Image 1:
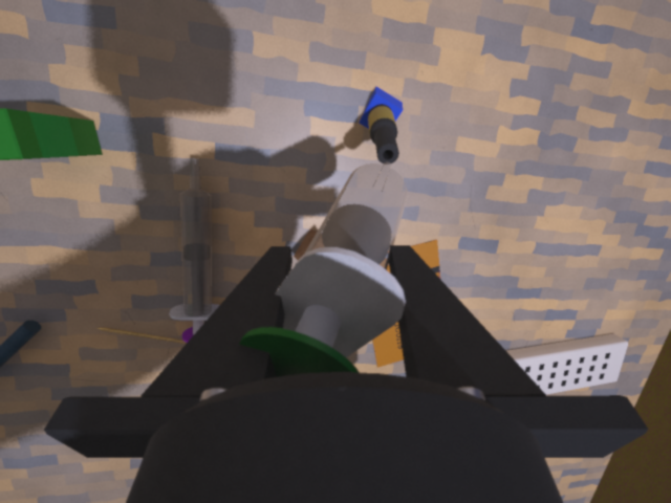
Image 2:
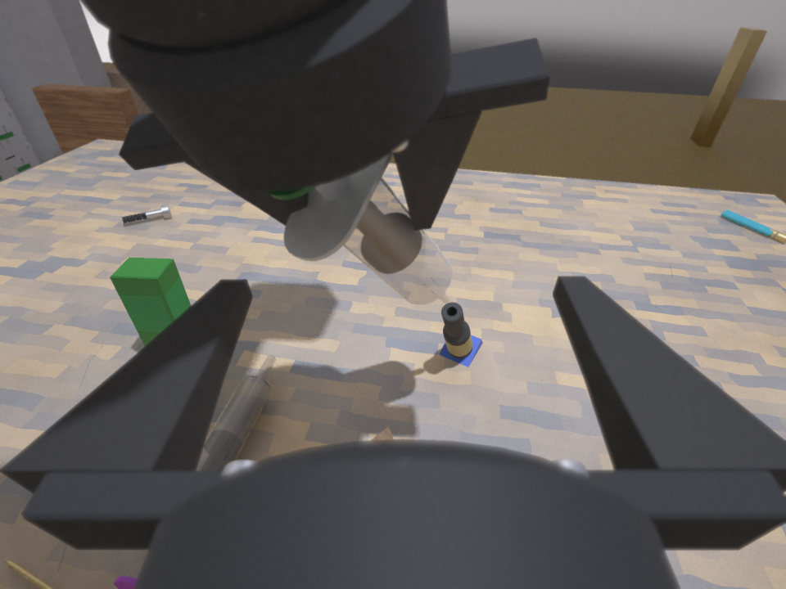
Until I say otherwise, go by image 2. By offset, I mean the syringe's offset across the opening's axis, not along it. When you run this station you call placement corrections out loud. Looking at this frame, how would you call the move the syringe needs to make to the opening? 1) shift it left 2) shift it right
2
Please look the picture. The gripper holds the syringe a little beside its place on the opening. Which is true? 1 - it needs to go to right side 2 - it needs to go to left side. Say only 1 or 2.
1
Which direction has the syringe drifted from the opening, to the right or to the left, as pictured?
It has drifted to the left.
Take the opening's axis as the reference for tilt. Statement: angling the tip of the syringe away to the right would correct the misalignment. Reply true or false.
false
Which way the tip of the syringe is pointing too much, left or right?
It points too much to the right.
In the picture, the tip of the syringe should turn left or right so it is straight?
left
